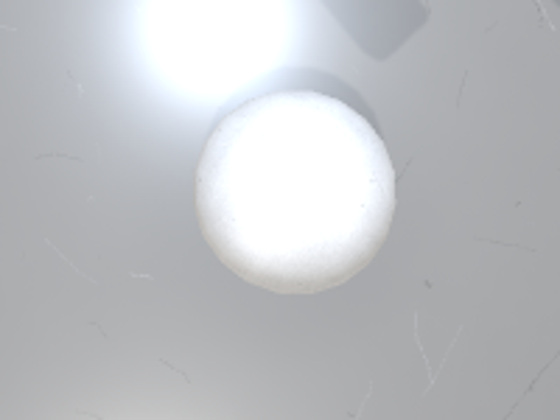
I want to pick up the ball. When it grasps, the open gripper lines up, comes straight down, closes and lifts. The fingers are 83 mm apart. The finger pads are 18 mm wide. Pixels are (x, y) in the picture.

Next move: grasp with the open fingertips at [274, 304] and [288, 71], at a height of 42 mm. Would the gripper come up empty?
No.
